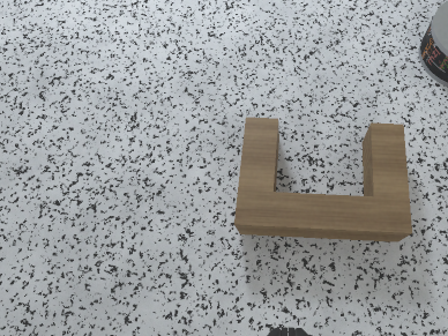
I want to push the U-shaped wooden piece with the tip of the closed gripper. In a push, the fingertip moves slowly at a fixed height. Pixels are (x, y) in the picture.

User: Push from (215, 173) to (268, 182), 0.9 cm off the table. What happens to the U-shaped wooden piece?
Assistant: It slides along with almost no turn.

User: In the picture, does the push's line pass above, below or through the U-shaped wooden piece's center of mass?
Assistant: Through it

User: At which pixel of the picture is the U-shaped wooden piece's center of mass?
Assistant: (321, 190)

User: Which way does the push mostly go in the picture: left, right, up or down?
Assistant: right
